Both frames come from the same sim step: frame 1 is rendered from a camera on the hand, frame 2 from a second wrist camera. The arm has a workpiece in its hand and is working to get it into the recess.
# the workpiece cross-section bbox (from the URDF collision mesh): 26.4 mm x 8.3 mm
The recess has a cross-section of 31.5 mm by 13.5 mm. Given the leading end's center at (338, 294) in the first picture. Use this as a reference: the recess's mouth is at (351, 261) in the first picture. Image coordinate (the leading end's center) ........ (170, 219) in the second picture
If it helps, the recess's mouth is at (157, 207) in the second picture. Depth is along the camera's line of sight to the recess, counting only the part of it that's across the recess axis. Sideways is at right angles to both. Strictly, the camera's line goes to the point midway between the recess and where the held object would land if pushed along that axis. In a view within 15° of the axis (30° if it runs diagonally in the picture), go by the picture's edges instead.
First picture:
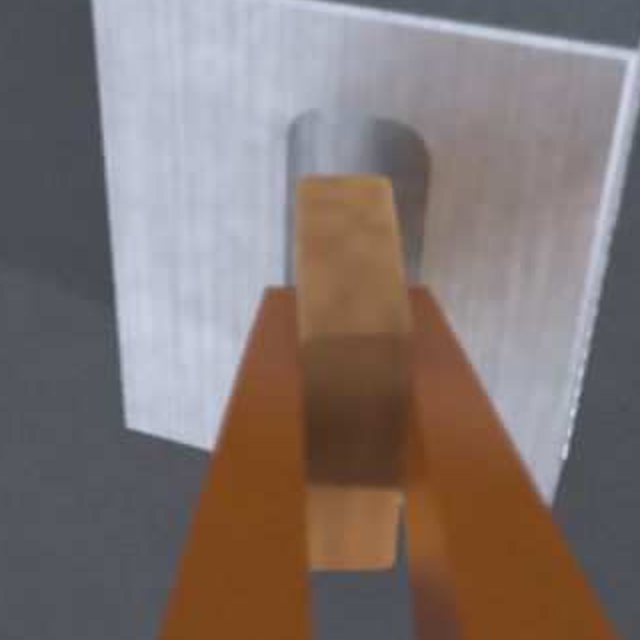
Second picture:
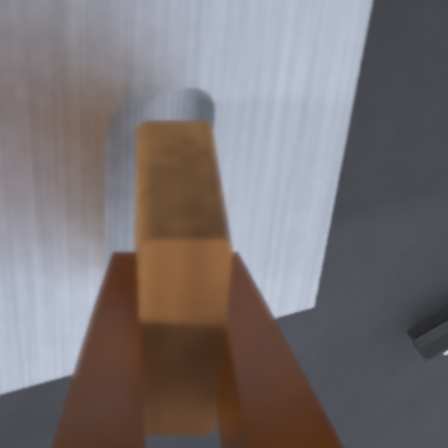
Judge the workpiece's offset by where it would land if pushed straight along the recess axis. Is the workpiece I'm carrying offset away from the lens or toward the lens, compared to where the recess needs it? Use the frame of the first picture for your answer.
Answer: It's offset away from the lens.
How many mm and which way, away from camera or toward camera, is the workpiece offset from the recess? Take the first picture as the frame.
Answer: 1 mm away from the camera.
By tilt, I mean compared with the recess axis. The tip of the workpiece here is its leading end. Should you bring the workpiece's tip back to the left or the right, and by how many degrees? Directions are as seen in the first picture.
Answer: The right, 20°
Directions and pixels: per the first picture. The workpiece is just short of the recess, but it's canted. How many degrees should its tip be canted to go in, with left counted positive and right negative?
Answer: -20°
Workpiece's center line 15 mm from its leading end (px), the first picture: (347, 407)
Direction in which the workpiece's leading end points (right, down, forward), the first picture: [0.00, -0.60, 0.80]
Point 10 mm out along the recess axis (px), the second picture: (192, 257)
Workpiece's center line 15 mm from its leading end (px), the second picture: (177, 304)
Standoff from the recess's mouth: 4 mm
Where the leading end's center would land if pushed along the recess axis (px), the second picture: (157, 200)
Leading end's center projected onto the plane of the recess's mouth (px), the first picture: (351, 271)
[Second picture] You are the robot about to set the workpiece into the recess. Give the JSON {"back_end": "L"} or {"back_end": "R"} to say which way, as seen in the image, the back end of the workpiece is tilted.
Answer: {"back_end": "L"}
